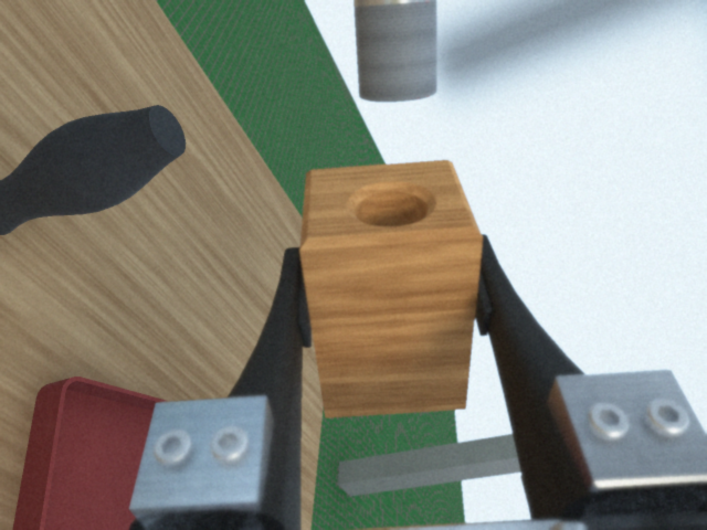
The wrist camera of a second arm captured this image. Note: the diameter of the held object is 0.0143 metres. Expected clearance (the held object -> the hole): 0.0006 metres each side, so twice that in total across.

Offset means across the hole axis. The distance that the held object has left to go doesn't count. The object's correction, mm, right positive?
-2 mm
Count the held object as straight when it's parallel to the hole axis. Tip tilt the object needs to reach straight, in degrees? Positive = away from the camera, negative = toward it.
+11°
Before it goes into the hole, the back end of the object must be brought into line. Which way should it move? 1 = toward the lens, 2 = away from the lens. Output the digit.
1
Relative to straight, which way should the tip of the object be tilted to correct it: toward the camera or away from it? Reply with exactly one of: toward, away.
away
